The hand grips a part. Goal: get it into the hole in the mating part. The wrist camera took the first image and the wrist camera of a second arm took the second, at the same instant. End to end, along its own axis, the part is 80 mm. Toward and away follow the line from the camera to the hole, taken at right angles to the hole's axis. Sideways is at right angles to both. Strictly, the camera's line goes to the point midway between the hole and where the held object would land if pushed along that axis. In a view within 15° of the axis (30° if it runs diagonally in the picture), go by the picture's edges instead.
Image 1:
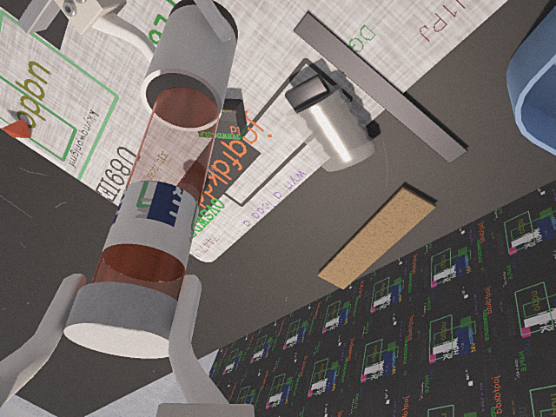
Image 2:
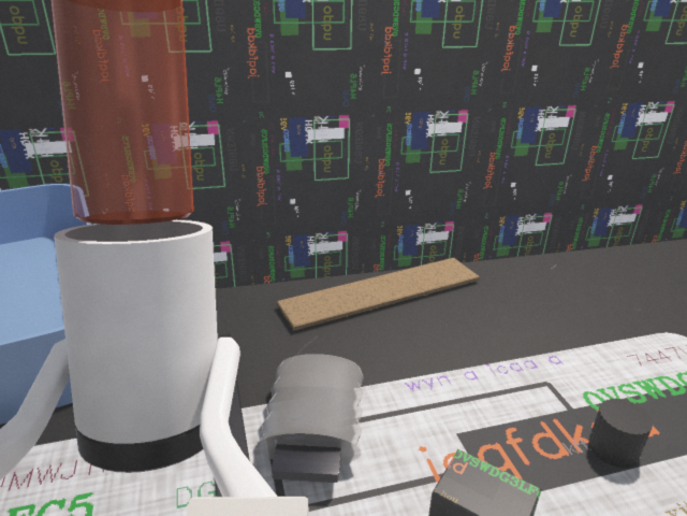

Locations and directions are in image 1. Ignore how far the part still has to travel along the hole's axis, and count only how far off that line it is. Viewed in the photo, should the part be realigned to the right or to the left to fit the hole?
Left
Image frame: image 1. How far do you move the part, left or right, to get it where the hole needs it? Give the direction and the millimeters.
2.7 mm left
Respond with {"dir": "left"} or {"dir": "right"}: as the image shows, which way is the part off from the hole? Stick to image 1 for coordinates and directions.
{"dir": "right"}
